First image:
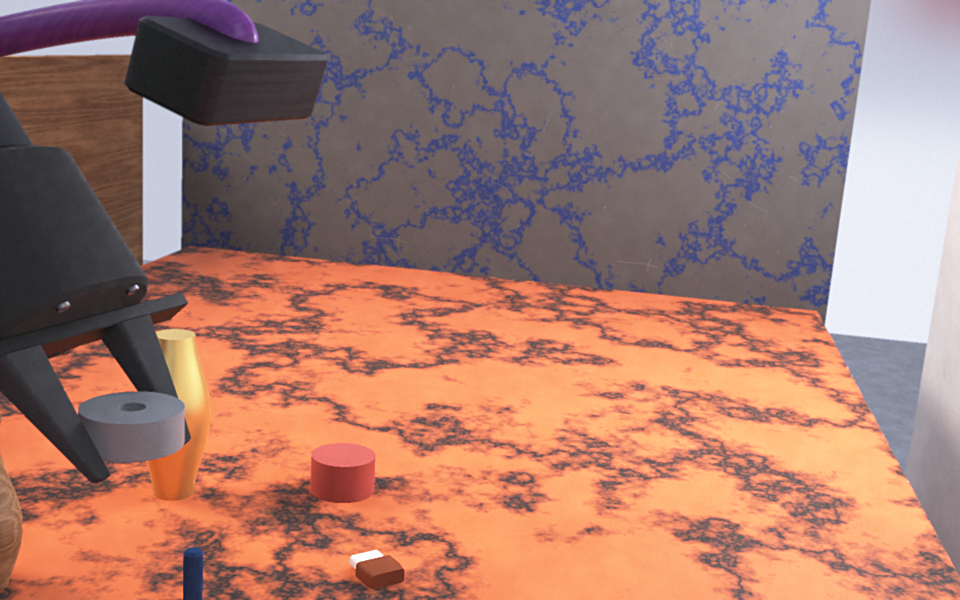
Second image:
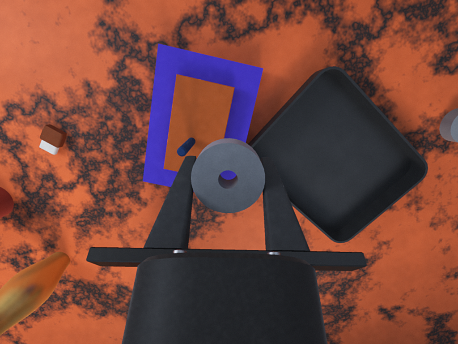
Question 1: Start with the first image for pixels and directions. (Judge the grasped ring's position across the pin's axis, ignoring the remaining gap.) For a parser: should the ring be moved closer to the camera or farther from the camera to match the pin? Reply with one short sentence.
It should be moved farther from the camera.

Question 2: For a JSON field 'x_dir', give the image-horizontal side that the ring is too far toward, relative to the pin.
left

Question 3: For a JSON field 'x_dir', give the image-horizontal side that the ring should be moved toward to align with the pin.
right
